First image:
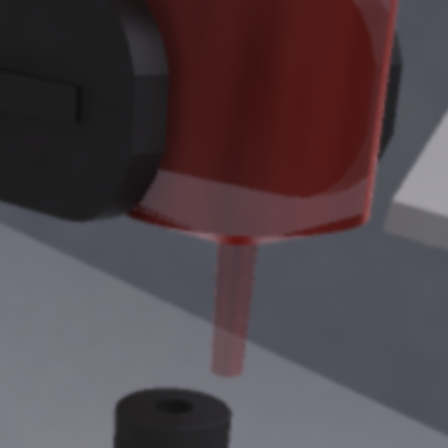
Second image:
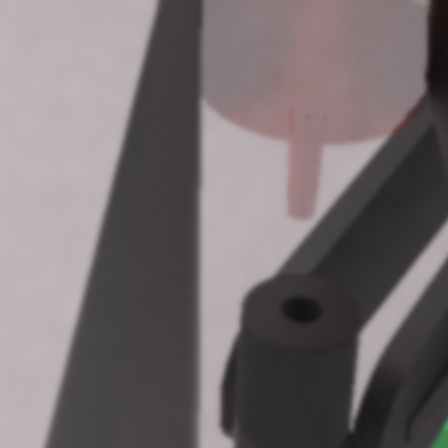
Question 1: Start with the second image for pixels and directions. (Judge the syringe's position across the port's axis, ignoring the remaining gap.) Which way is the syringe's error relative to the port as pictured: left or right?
Left
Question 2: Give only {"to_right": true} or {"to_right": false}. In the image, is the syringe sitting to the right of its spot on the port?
{"to_right": false}
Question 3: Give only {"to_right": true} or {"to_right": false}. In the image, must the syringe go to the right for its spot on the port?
{"to_right": true}
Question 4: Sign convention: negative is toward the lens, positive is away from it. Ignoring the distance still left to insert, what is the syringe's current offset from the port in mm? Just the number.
8.1
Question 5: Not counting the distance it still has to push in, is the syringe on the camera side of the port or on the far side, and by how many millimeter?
On the far side, 8.1 mm.
